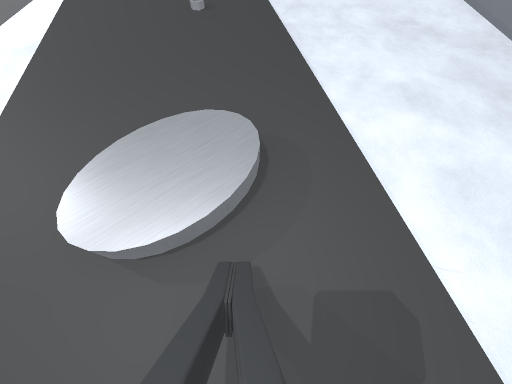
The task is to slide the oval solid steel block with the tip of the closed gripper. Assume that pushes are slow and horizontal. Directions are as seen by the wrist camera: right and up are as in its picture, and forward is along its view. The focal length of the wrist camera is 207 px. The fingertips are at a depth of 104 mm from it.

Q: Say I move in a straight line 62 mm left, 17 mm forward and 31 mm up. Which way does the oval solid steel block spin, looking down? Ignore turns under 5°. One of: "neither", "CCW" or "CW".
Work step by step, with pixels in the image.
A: The push goes from [234, 276] to [131, 211].
In the image, it goes mostly left.
The center of mass is at [174, 174].
The push's line passes below the center of mass.
Pushing left, below the center of mass, turns it clockwise.
Answer: CW
